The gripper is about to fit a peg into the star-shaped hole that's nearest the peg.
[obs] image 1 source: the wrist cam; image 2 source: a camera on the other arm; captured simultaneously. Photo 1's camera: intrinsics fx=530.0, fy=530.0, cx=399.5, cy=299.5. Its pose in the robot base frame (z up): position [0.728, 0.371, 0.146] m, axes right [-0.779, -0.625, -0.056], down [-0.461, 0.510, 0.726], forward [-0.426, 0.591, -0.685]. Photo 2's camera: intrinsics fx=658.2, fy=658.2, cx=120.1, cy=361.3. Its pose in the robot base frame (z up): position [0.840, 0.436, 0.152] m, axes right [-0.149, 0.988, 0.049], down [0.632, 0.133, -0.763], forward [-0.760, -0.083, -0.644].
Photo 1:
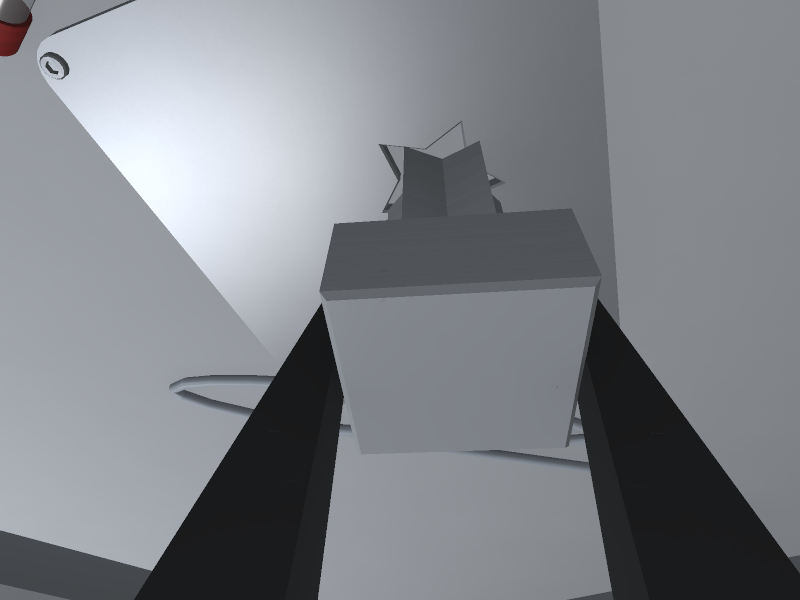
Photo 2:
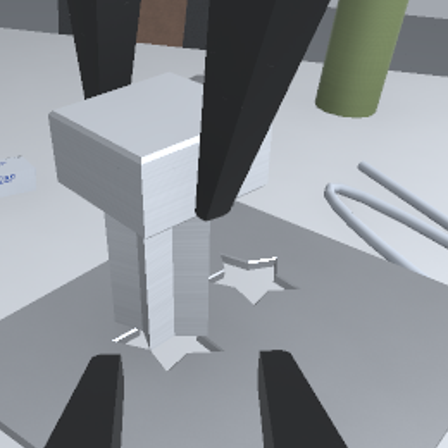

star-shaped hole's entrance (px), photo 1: [436, 181]
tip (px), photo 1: [443, 189]
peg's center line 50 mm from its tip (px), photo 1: [454, 318]
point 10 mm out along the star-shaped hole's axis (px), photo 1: [435, 204]
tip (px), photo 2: [164, 319]
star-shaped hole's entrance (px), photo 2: [169, 334]
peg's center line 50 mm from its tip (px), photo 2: [159, 169]
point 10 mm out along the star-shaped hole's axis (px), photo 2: [172, 309]
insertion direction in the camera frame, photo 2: [-0.05, 0.76, 0.64]
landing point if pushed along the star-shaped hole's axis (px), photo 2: [163, 332]
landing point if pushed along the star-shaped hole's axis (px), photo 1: [443, 178]

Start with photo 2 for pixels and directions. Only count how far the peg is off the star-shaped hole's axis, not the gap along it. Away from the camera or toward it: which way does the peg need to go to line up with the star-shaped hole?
toward

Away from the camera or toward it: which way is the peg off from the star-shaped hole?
away

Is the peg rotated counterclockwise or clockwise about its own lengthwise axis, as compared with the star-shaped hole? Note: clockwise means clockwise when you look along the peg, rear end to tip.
clockwise

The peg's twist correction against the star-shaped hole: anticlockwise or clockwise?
The twist correction is anticlockwise.

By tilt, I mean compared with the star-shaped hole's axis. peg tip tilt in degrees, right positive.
7

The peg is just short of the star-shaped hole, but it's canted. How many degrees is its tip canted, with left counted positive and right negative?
-7°

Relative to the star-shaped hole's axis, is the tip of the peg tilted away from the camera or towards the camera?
away
